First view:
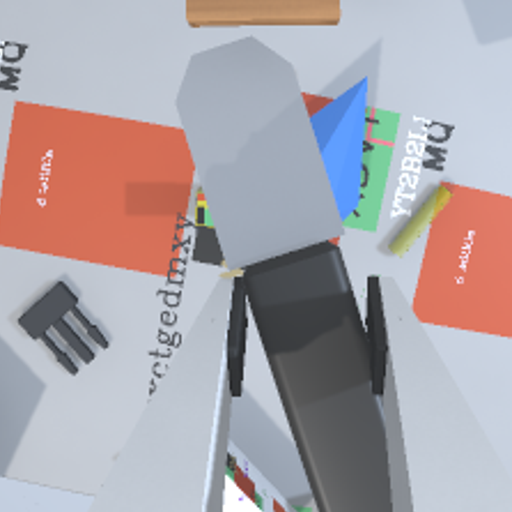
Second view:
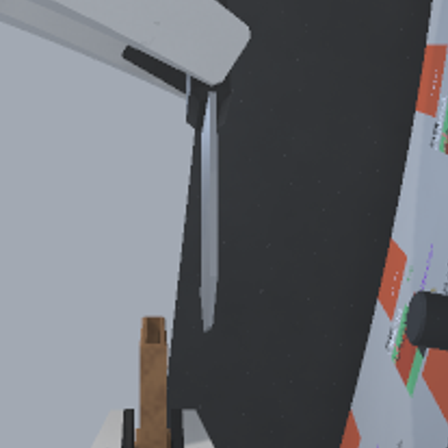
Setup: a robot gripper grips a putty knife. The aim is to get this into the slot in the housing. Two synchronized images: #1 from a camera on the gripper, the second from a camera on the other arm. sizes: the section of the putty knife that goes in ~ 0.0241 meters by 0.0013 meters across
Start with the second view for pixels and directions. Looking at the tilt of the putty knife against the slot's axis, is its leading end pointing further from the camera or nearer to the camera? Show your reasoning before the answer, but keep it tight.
If it were straight, the putty knife would be seen about 78° from end-on
It's seen about 95° from end-on
Its back end leans 95 - 78 = 17° further from the camera, so its leading end points nearer to the camera
So: nearer
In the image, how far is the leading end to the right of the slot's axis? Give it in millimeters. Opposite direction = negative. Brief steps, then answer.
Leading end at x=208, y=328, slot at x=153, y=329
Gap along the axis ≈ 2.0 mm
Pushed straight in, it lands at x=207, y=339
Its miss has a component of 54.3 px to the right
Scale that way ≈ 5.1 px/mm
Offset = 54.3 / 5.1 = 10.6 mm
So: 10.6
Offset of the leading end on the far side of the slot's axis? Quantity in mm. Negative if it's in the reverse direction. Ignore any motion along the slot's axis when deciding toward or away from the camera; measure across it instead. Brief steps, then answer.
The second view: leading end at x=208, y=328, slot at x=153, y=329
The first view: leading end at x=221, y=45, slot at x=263, y=22
Let g be the gap along the axis, d the offset away from the second view's camera, and s the offset to the right in the second view
s ≈ 10.7 mm
In the second view it looks 0.2 mm out along the axis: 0.98 g + 0.2 d - 0.01 s = 0.2
In the first view it looks -8.3 mm across the axis (right is positive): 1.0 d - 0.01 s = -8.3
Solving: g = 2.0 mm, d = -8.2 mm
So: -8.2
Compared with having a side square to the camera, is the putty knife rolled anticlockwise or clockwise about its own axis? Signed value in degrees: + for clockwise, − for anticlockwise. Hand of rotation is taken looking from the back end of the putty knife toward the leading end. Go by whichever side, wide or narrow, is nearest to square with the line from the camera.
-4
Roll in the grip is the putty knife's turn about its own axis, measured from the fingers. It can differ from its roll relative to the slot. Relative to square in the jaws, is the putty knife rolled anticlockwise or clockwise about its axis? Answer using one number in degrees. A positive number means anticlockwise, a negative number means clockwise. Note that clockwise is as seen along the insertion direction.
-2
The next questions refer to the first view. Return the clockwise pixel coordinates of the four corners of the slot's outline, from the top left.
x=193, y=22, x=333, y=20, x=332, y=24, x=195, y=26
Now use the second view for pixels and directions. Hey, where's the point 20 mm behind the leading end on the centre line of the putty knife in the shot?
x=208, y=225
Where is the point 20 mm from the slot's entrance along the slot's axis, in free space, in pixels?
x=154, y=229
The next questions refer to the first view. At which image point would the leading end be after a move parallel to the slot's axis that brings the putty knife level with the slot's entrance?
x=221, y=36
